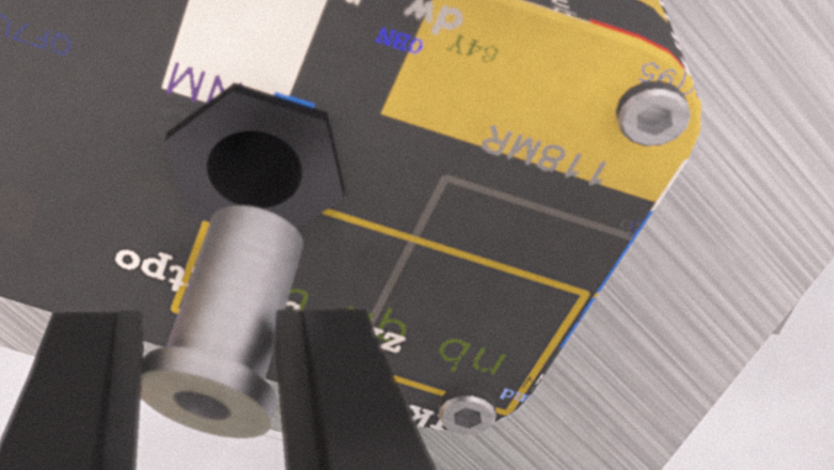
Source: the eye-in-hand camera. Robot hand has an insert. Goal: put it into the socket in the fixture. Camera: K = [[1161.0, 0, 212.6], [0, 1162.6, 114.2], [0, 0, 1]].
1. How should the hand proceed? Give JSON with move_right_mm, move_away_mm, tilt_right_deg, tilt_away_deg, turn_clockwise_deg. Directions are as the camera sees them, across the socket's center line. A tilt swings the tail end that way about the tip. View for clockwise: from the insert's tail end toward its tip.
{"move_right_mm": -1.2, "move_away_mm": -1.3, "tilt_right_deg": 7, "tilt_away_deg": -20, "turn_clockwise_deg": 0}
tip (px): (256, 233)
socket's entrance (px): (254, 170)
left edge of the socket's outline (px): (206, 161)
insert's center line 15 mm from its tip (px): (206, 391)
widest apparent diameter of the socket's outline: 97 px
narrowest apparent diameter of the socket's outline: 77 px
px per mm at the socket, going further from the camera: 8.8
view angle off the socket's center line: 36.8 deg
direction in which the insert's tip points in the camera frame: [0.29, -0.77, 0.57]
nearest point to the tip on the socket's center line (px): (245, 219)
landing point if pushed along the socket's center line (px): (265, 184)
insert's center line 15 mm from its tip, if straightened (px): (235, 359)
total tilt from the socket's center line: 21.2 deg
